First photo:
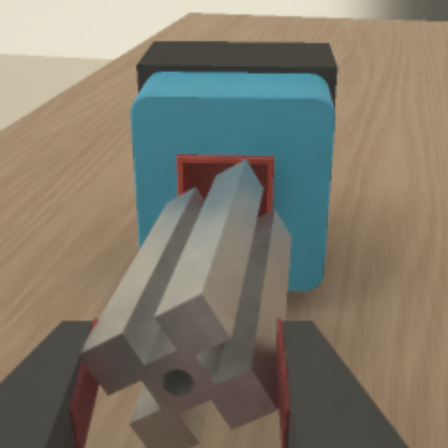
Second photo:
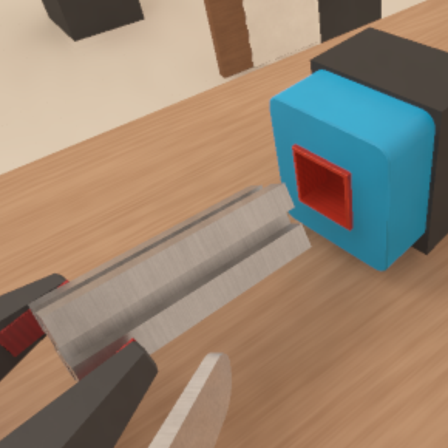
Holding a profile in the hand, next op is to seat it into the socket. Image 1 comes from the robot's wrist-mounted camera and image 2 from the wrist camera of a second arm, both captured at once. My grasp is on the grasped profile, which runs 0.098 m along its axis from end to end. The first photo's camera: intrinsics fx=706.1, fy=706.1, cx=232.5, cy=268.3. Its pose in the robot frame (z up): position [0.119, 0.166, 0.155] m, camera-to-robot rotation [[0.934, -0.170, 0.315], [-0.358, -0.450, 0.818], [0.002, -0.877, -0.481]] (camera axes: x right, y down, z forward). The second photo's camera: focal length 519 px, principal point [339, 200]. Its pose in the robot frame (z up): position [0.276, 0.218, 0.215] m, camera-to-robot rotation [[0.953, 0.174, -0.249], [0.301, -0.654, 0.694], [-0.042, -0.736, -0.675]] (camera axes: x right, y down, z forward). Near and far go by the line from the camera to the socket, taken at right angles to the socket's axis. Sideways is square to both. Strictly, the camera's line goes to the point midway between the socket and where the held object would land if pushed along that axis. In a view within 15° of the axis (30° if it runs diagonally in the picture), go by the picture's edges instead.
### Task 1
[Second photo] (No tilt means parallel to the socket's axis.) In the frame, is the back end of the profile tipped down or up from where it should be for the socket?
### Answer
up
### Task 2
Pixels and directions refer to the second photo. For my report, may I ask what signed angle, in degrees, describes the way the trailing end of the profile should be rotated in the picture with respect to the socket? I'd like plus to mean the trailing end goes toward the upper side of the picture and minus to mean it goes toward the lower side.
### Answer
-5°
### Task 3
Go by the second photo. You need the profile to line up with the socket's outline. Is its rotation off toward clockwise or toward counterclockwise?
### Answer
It's off toward counterclockwise.
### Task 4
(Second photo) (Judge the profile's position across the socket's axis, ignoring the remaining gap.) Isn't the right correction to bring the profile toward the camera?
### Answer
No
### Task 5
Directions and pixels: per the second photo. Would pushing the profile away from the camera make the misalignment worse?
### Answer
No
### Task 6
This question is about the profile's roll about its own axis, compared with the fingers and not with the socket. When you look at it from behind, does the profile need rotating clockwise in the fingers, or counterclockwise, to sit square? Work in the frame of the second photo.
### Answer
clockwise
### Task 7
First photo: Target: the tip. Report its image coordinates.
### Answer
[229, 219]
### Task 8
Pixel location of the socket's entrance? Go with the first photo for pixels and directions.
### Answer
[225, 203]
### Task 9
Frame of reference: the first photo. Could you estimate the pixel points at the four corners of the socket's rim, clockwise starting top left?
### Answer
[182, 162], [268, 164], [266, 241], [184, 239]
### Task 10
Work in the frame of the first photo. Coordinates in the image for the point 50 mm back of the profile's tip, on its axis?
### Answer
[209, 283]
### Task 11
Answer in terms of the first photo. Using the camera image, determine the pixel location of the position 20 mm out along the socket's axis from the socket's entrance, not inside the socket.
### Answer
[221, 225]
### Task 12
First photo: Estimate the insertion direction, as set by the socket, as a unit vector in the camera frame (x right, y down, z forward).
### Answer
[0.05, -0.48, 0.88]
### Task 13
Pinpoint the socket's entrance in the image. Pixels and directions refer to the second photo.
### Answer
[320, 189]
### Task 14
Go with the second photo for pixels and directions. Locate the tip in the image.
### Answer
[279, 215]
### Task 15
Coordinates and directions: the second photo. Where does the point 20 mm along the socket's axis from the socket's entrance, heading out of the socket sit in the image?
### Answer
[291, 211]
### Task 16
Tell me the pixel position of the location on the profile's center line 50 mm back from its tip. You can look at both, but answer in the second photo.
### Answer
[180, 274]
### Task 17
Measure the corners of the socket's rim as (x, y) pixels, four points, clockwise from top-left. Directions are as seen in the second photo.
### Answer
[294, 151], [343, 177], [346, 226], [300, 199]
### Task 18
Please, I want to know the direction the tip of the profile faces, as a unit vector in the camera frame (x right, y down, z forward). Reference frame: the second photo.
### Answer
[0.70, -0.44, 0.56]
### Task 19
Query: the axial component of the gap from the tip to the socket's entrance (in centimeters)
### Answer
2.97 cm
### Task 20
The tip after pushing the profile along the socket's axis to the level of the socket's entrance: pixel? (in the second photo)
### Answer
[324, 181]
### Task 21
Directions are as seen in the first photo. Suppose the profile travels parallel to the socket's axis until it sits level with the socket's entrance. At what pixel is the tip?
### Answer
[233, 185]
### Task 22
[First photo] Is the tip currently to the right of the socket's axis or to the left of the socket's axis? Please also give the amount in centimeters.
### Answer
Right, 0.23 cm
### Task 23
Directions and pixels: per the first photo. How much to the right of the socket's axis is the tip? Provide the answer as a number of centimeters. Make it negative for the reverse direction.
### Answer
0.23
